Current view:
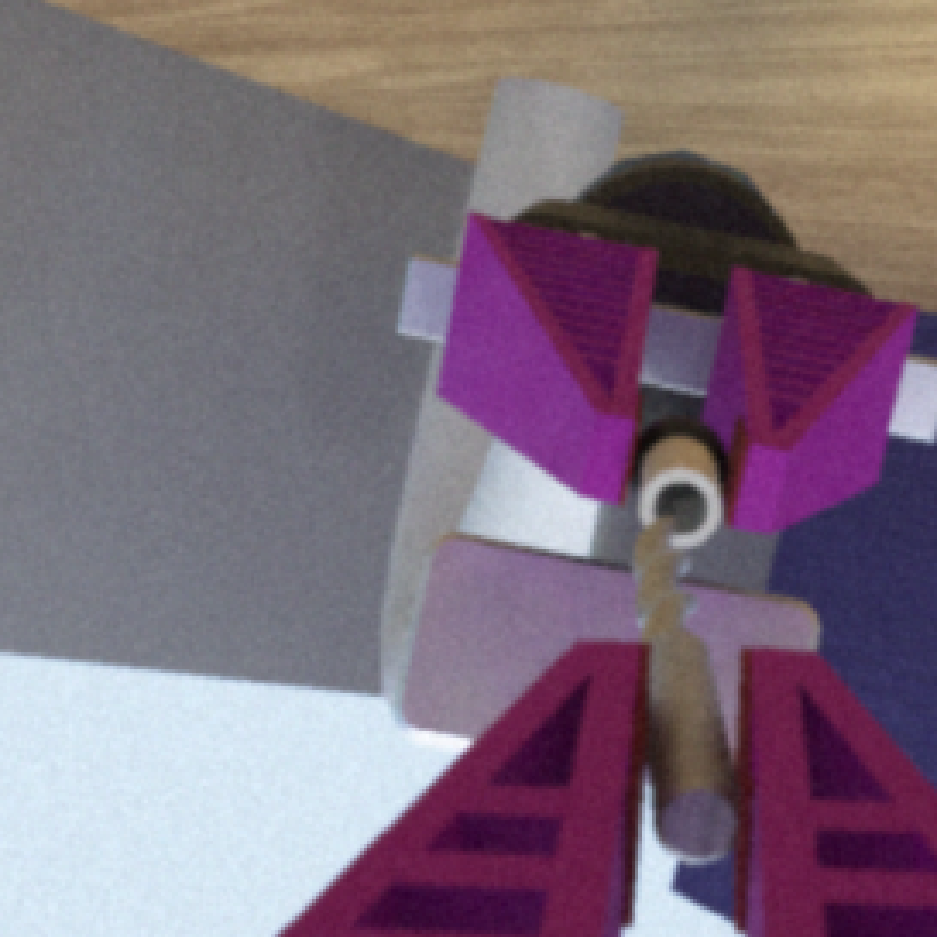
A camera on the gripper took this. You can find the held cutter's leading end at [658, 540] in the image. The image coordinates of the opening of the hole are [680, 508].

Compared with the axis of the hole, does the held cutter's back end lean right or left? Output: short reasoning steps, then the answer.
Leading end at [658, 540]
50 mm back along its center line: [685, 728]
If it were straight, that would be at [656, 727]
The difference has a component of 28.7 px right
At about 15.59 px/mm, that's 28.7 / 15.59 = 1.8 mm
Its back end leans asin(1.8 / 50) = 2° that way, so its leading end points left
Answer: Right
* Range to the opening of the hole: 17.1 cm
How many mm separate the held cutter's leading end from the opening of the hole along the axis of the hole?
Unclear when looking along the axis: roughly 1 to 19 mm. A side view would settle it.
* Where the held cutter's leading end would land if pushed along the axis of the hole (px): [658, 510]
